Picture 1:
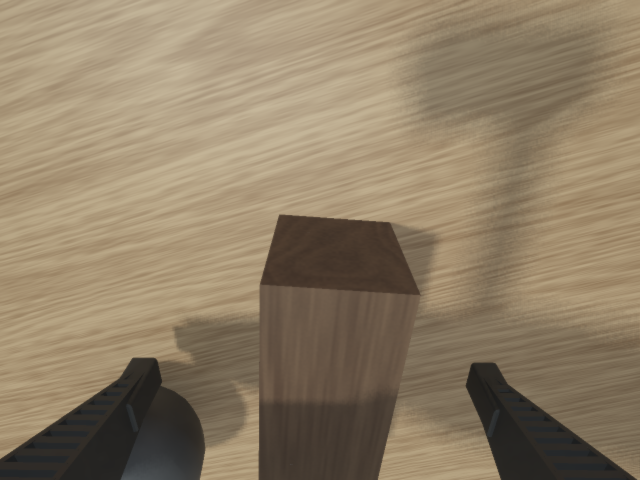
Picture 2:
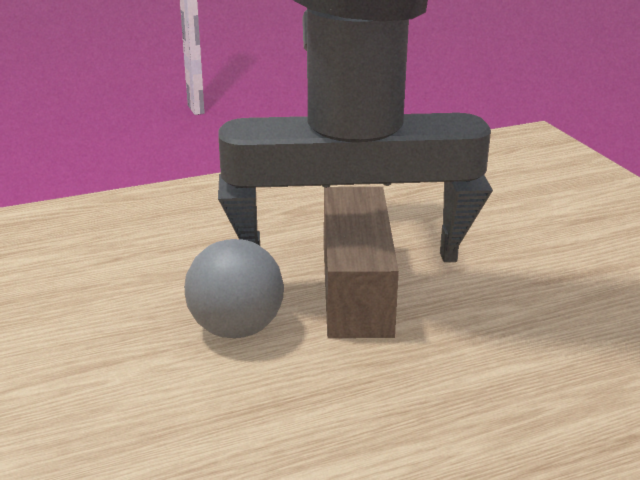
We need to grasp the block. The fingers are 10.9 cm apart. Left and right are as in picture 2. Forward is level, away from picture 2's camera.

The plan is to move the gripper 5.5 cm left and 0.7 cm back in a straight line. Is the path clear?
No.
